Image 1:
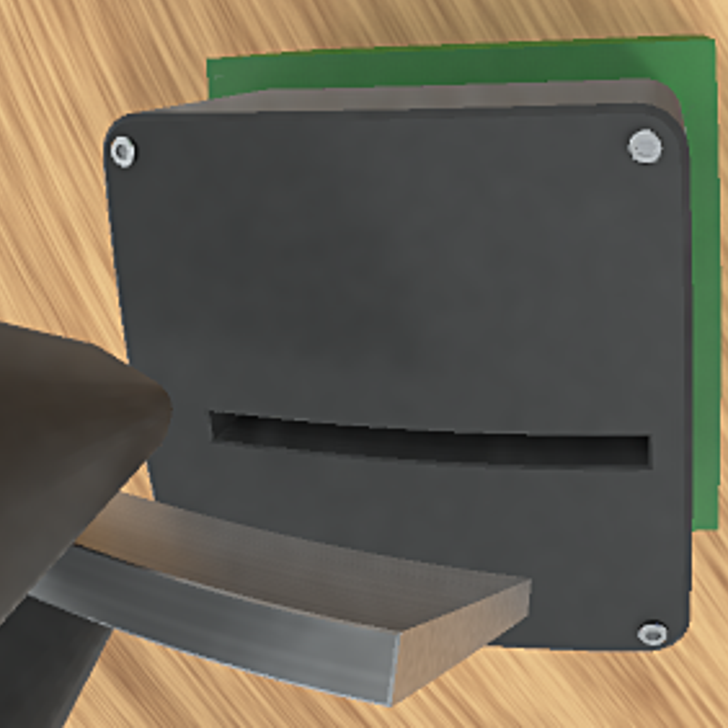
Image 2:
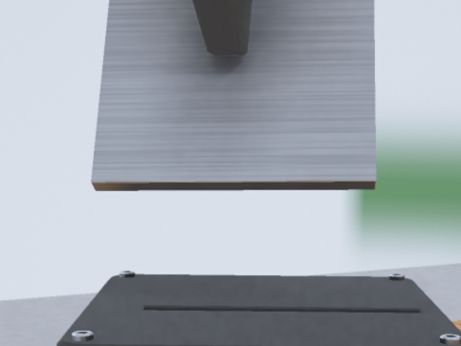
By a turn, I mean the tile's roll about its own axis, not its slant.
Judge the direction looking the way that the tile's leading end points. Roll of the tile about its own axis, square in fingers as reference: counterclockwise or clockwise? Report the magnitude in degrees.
counterclockwise, 23.2 deg
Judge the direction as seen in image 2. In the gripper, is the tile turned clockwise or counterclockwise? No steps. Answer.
clockwise
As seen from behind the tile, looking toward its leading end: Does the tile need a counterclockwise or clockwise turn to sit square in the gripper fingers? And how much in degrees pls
clockwise, 23.2 deg
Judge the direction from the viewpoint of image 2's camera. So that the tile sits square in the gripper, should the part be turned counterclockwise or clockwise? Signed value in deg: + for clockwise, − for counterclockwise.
-23.2
